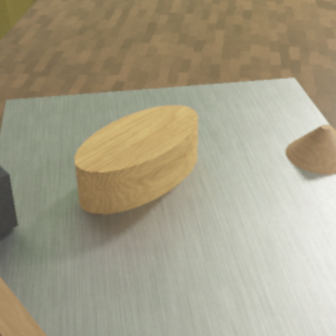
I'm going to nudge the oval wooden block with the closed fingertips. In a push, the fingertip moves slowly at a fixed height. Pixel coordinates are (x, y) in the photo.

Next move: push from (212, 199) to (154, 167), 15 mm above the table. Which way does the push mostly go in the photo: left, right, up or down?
left

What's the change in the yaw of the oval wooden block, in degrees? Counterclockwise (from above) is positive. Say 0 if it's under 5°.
0
